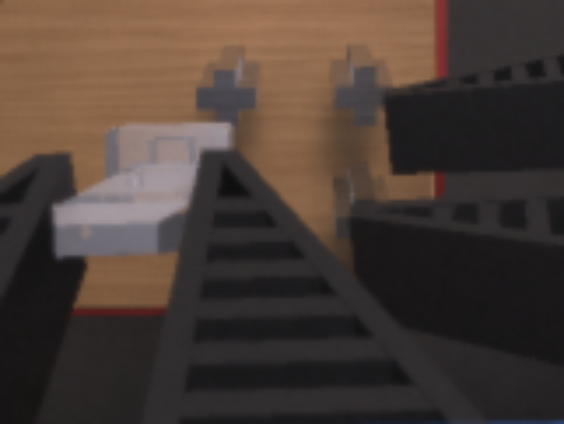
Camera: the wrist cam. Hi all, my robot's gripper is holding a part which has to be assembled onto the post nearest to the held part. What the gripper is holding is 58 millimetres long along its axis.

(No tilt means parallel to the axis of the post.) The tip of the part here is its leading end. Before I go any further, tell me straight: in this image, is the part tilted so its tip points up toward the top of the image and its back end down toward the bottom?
No

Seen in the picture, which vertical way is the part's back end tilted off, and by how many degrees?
Up, 11.9°

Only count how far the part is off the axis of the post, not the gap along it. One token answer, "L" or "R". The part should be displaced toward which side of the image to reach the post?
R
